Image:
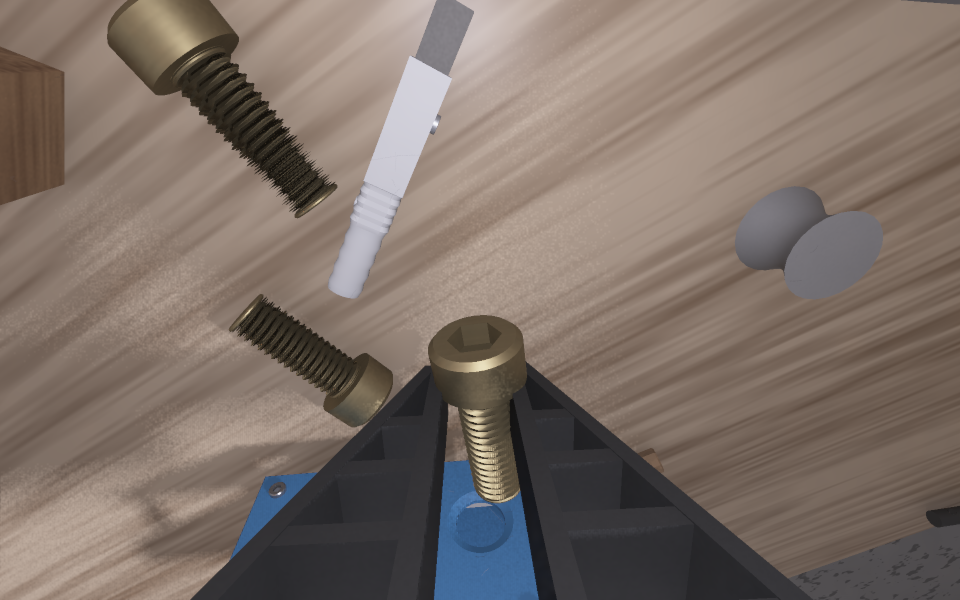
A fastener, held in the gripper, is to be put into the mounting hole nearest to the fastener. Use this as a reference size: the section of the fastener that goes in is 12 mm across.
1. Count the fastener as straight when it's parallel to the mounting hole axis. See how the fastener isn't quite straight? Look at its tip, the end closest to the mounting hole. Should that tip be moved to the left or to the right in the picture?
Left

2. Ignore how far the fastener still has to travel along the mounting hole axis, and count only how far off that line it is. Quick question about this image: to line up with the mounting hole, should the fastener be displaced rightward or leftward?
It should be displaced leftward.

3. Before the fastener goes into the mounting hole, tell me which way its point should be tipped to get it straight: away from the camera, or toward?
Away

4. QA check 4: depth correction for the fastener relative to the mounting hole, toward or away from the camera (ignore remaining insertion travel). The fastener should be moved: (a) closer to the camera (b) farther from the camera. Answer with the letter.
a

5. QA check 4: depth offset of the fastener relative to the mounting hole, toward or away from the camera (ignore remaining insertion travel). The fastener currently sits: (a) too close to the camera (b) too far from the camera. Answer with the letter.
b
